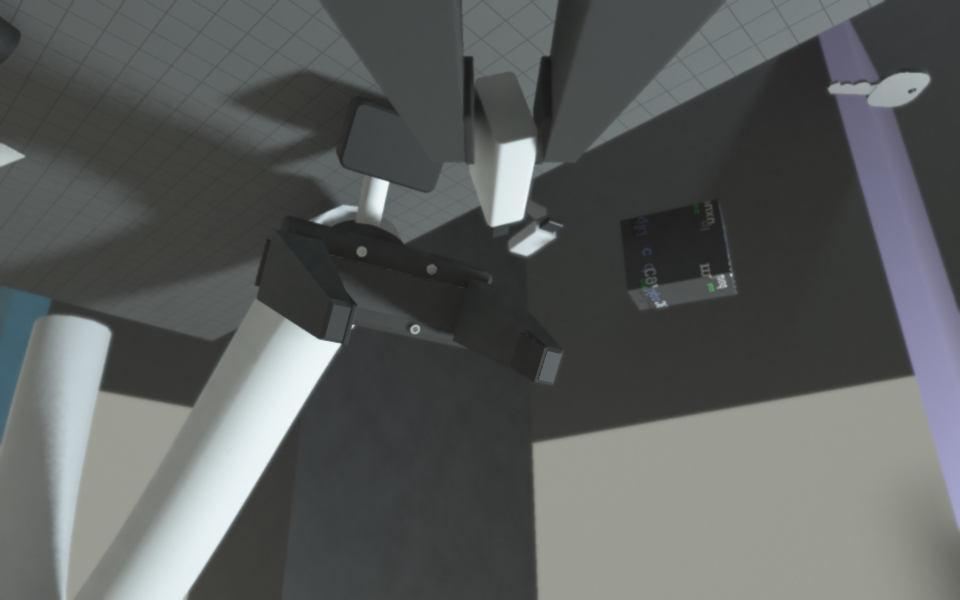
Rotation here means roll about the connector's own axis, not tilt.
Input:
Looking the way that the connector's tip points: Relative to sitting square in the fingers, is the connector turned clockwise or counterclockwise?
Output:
Counterclockwise
